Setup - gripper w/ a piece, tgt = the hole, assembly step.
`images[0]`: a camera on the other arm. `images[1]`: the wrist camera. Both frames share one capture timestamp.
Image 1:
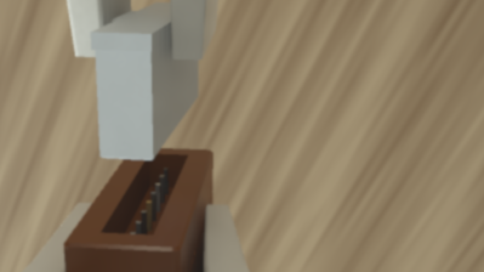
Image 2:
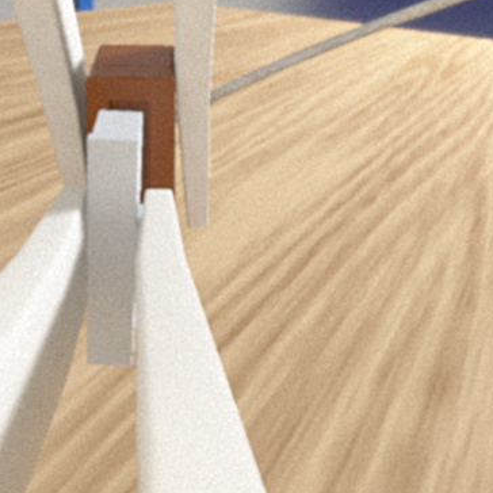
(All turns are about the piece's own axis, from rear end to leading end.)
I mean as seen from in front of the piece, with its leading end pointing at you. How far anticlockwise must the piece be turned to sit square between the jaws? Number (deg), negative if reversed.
-2
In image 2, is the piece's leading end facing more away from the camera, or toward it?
Away
